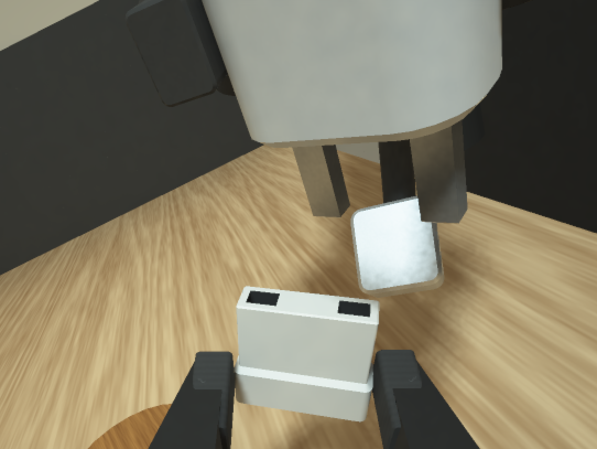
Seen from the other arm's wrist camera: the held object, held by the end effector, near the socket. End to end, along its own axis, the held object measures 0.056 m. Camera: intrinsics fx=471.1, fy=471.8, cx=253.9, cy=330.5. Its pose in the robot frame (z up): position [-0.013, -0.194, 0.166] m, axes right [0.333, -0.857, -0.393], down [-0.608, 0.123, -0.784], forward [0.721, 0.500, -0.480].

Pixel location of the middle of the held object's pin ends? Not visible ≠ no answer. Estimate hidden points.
(383, 215)
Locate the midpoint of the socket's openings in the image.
(307, 303)
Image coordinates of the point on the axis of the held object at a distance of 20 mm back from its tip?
(362, 105)
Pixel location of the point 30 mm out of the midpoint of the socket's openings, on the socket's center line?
(315, 181)
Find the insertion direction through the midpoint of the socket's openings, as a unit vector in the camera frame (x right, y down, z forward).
[0.02, 0.77, 0.64]
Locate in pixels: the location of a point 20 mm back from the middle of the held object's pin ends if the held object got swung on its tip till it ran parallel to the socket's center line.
(403, 96)
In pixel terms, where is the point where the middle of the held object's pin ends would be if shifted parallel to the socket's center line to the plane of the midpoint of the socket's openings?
(363, 333)
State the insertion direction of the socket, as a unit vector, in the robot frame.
[0.00, 0.40, -0.92]
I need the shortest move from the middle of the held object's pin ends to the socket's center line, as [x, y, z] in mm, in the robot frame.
[6.9, 13.3, 5.8]
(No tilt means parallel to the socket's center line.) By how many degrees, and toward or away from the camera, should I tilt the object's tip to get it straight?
6 degrees, toward the camera.
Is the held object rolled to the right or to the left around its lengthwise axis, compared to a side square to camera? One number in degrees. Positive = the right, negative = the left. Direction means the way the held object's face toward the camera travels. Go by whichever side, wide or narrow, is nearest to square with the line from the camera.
-31
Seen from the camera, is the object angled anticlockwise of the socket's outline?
No
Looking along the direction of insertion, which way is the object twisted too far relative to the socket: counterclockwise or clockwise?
clockwise
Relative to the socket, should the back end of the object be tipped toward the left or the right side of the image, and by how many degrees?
Toward the right side, 18 degrees
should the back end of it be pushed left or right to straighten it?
right
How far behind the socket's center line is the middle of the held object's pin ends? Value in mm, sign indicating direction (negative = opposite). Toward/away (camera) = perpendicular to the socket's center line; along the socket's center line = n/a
-9
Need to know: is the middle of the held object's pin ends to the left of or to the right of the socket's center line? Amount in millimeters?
13 mm right
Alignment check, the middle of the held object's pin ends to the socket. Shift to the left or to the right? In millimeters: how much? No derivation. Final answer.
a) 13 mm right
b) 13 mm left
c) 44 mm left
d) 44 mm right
b
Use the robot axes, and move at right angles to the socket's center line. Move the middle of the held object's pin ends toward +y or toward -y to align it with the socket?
+y
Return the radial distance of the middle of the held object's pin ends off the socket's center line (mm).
16
